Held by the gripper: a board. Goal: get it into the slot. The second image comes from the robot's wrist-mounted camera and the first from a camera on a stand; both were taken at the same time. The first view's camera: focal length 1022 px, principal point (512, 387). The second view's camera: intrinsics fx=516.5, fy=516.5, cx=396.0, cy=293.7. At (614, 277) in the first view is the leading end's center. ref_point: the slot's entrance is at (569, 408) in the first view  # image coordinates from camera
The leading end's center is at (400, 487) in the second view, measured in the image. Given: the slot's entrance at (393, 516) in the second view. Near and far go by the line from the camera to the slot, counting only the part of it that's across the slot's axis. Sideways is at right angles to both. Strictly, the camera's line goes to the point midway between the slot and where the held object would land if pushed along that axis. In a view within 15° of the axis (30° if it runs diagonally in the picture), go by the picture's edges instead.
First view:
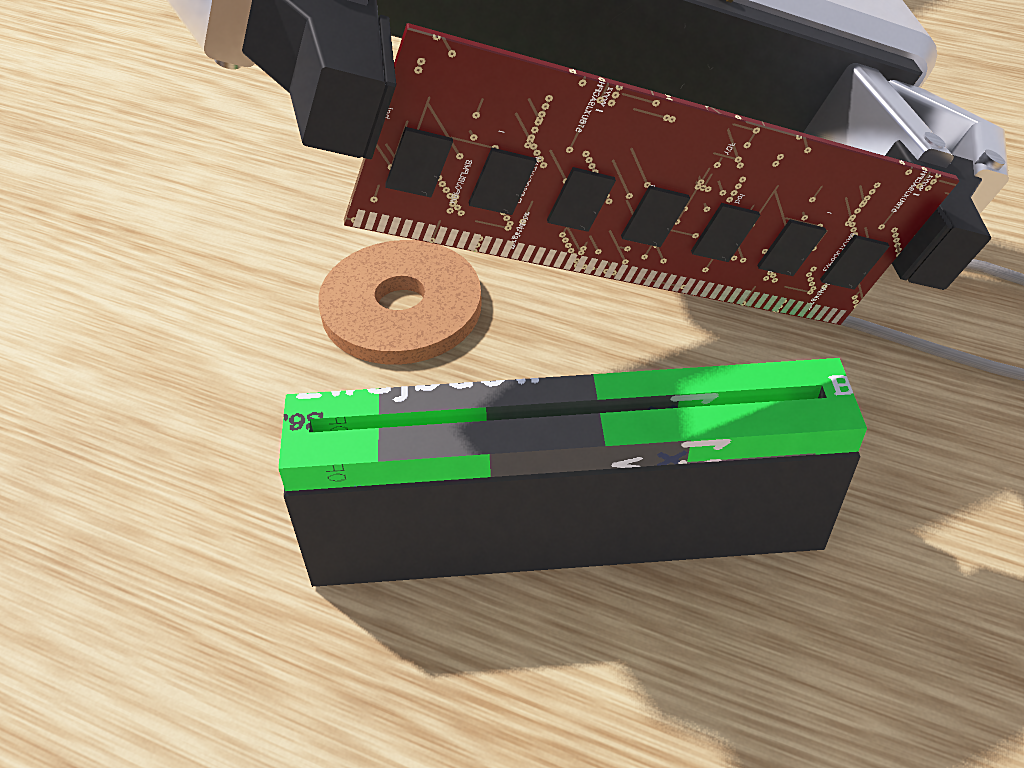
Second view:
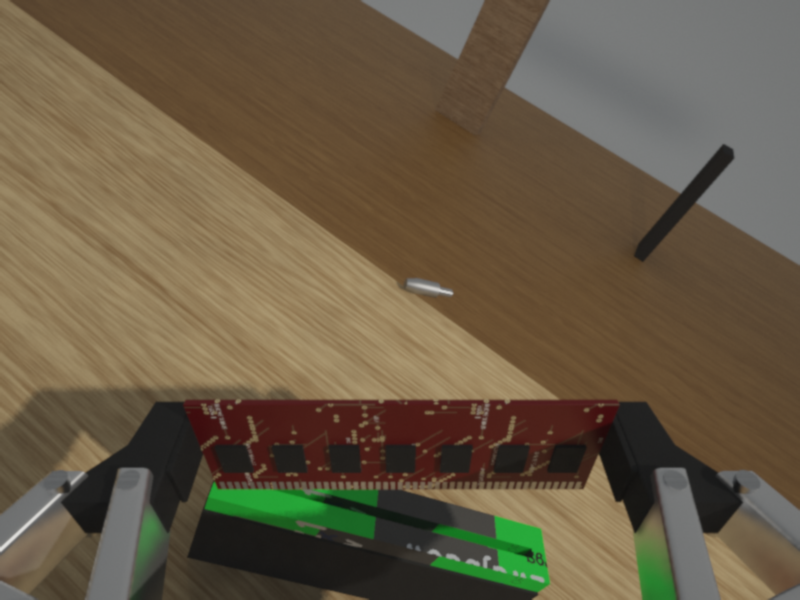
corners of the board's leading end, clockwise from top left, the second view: (229, 484), (572, 484), (573, 490), (227, 490)
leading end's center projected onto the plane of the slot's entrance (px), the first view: (606, 380)

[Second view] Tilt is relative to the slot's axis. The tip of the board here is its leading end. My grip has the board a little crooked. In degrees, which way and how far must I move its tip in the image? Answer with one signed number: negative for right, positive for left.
18.3°

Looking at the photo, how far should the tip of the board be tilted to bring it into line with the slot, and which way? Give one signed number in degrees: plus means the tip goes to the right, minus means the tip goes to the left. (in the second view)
-18.3°

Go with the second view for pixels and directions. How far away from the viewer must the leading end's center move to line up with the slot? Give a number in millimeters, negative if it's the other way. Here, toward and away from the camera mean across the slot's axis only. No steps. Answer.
10.1

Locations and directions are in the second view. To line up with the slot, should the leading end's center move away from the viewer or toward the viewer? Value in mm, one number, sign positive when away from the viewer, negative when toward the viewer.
10.1
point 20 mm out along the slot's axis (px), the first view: (571, 336)
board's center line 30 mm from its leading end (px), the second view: (401, 419)
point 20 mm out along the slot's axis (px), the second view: (418, 486)

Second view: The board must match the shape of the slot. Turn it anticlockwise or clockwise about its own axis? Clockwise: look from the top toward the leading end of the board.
clockwise

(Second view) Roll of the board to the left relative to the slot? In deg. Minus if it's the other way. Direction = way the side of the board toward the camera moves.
-3.6
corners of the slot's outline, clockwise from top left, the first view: (314, 418), (817, 385), (822, 398), (313, 432)
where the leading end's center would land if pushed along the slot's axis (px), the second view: (366, 531)
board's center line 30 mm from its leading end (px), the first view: (693, 143)
